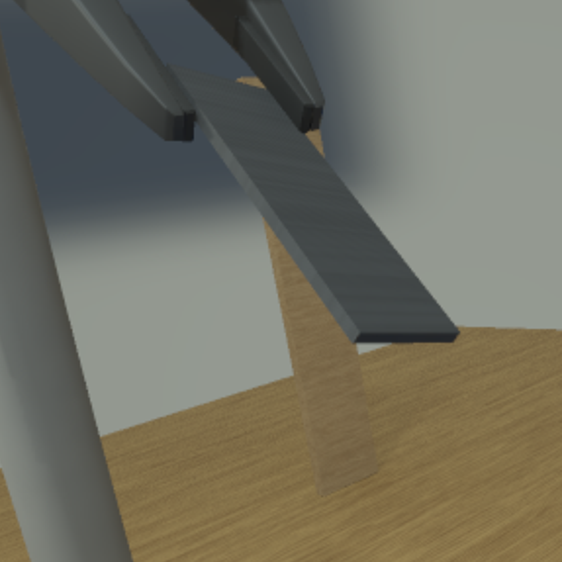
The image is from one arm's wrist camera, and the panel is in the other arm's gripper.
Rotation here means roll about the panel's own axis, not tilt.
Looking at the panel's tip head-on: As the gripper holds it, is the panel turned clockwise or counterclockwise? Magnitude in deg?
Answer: Clockwise, 17°
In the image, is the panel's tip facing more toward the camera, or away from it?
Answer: Toward
